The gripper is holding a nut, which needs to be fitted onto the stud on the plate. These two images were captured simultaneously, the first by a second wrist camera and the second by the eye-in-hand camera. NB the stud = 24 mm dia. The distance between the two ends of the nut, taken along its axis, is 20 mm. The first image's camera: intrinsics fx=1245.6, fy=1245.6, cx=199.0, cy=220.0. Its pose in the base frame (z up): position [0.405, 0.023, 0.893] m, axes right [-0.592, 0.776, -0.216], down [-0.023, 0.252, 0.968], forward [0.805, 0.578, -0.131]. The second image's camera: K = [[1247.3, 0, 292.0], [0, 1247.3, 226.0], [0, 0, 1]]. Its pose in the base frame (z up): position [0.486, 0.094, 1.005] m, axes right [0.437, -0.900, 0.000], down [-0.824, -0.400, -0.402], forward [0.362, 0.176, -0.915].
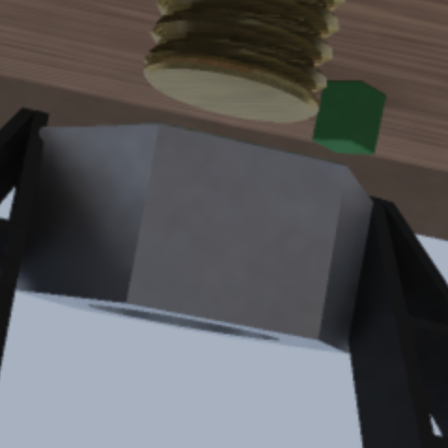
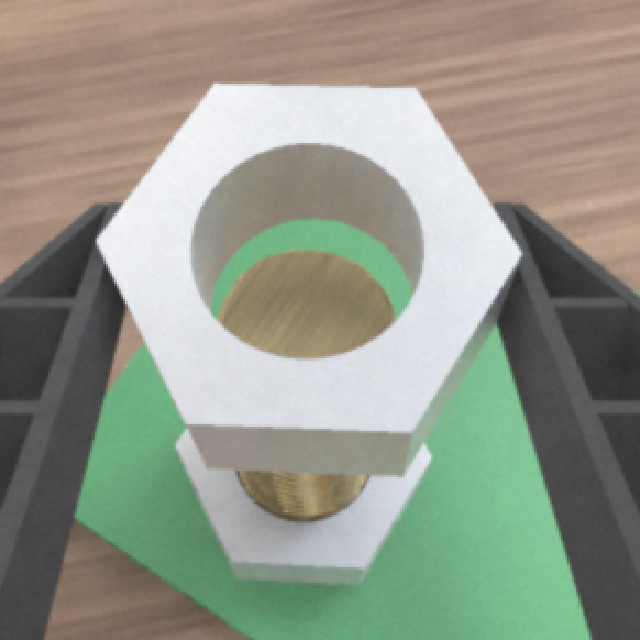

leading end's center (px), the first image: (212, 164)
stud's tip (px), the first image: (229, 96)
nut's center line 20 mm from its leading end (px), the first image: (184, 319)
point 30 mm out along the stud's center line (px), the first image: (179, 324)
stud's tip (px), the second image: (307, 331)
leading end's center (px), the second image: (312, 312)
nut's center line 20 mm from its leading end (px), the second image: (307, 248)
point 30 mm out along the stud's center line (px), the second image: (310, 237)
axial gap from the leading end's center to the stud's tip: 9.3 mm
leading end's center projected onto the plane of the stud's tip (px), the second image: (311, 337)
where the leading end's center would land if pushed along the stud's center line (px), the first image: (227, 94)
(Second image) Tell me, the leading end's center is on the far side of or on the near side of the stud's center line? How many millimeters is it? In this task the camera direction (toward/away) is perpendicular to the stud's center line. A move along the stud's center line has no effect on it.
near side, 0.8 mm
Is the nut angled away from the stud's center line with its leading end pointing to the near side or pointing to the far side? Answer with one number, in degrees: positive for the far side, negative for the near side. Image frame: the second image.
0
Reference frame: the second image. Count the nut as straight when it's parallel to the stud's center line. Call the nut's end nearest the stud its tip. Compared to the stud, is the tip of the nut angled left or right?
Right.
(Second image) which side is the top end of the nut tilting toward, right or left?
left
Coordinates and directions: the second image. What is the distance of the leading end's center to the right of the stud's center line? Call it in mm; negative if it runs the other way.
+0.5
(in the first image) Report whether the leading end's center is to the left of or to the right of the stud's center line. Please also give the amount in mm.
left, 0.3 mm
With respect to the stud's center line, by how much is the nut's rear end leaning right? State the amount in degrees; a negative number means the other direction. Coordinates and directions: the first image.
+2
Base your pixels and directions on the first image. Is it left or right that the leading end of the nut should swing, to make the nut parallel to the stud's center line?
right
